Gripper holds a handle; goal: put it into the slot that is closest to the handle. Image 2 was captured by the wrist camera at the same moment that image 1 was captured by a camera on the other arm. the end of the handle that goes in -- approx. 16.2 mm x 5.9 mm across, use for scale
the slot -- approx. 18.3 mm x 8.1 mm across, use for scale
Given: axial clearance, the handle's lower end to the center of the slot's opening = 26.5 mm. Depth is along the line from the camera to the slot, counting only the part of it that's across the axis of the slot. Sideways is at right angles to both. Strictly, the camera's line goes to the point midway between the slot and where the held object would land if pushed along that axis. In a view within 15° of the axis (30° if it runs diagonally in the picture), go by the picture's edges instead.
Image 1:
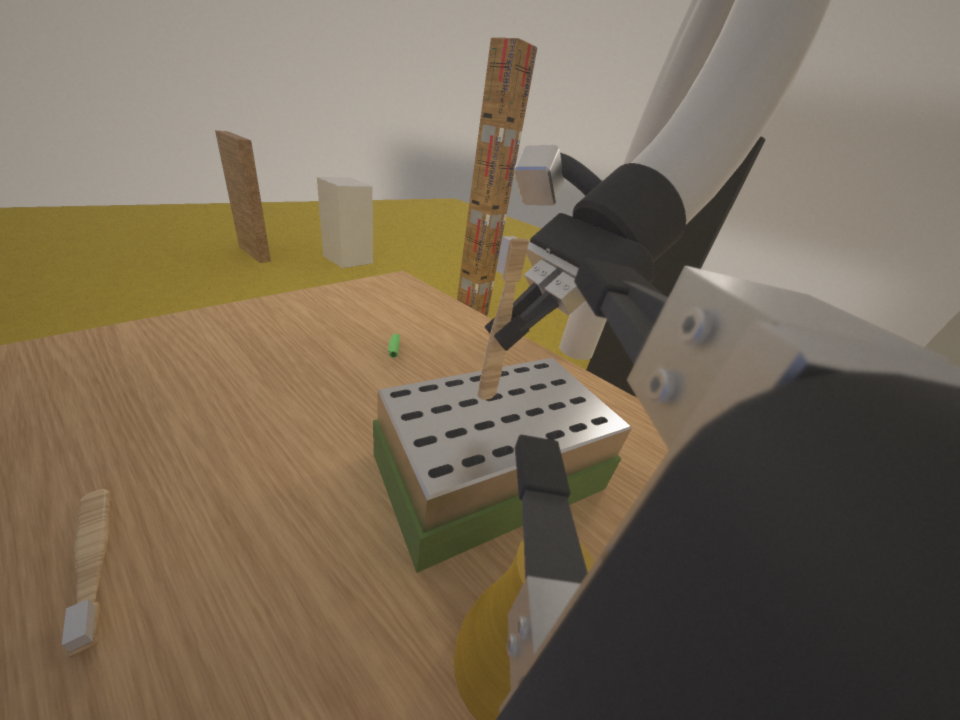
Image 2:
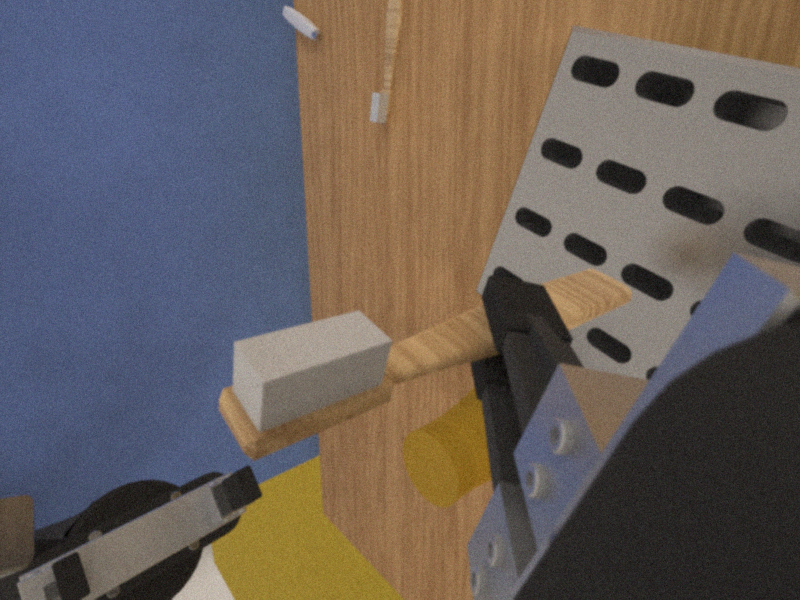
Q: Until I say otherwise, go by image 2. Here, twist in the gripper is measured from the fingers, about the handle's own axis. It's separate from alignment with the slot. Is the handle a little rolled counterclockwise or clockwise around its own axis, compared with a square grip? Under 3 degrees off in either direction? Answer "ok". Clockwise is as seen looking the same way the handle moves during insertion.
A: ok
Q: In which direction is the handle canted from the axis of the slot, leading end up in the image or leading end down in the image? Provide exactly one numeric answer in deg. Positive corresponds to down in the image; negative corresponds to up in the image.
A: 0
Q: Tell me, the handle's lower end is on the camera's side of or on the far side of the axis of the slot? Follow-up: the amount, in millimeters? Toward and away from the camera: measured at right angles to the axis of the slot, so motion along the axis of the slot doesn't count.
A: Camera's side, 1.4 mm
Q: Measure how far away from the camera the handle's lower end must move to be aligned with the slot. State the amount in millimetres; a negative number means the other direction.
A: +1.4
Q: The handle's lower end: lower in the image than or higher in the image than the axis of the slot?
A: Higher
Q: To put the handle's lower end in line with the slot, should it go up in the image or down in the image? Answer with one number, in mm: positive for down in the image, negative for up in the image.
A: +3.4
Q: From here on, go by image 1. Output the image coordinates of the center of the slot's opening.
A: [484, 425]
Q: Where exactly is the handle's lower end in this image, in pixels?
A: [486, 397]
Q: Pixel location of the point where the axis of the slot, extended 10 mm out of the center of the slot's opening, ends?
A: [486, 416]
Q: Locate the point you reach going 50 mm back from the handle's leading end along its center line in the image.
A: [498, 341]
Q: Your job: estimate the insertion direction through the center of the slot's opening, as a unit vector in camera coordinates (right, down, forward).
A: [-0.15, 0.83, 0.54]
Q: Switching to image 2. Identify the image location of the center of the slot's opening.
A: [646, 281]
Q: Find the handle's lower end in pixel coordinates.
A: [612, 284]
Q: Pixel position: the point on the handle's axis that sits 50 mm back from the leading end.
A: [518, 318]
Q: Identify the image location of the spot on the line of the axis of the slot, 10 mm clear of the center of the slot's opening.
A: [634, 286]
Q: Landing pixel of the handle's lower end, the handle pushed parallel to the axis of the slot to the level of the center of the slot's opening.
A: [646, 271]
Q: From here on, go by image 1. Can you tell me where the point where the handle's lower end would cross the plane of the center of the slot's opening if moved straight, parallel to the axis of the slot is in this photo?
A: [480, 423]
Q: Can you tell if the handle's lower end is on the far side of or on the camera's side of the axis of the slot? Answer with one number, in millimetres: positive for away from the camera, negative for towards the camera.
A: +1.4
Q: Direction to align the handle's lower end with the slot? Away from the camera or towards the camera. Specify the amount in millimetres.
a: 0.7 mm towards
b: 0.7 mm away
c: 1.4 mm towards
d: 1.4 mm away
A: c
